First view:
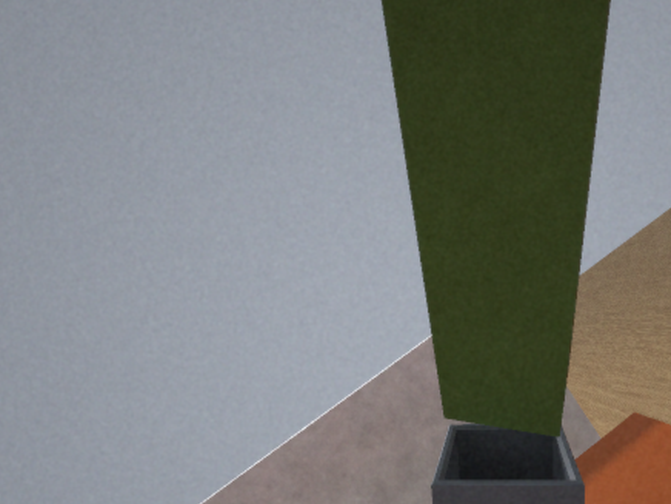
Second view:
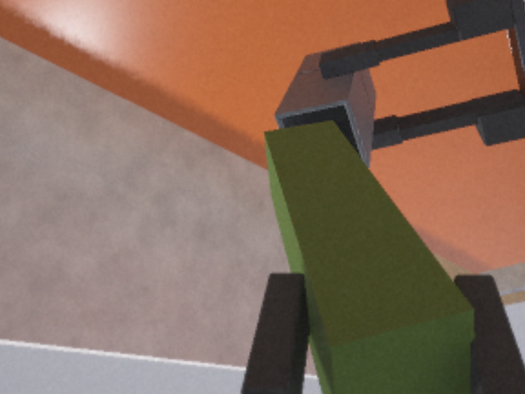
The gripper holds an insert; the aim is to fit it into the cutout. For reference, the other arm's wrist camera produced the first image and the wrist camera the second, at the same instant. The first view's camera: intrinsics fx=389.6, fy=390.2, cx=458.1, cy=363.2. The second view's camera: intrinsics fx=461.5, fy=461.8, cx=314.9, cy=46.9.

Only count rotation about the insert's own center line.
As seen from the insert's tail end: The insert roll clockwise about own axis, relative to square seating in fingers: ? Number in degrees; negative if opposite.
-1
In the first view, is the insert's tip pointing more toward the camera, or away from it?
Away
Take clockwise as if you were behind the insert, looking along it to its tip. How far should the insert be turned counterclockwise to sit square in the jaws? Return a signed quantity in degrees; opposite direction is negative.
-1
